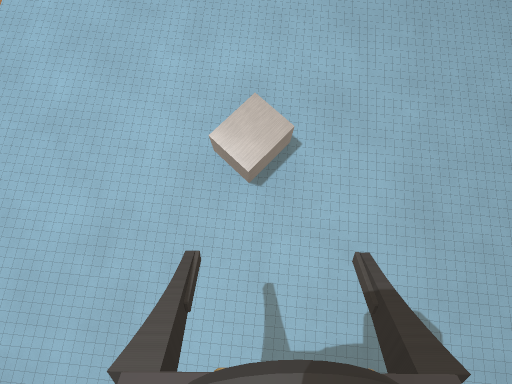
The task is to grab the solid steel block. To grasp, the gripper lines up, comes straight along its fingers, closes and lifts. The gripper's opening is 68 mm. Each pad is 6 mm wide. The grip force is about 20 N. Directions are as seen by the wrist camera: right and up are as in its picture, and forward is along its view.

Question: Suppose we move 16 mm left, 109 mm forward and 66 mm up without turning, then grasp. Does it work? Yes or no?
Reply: No

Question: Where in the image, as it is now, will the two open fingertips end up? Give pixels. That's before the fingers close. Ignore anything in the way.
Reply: (206, 145) and (288, 146)

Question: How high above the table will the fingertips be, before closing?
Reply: 28 mm
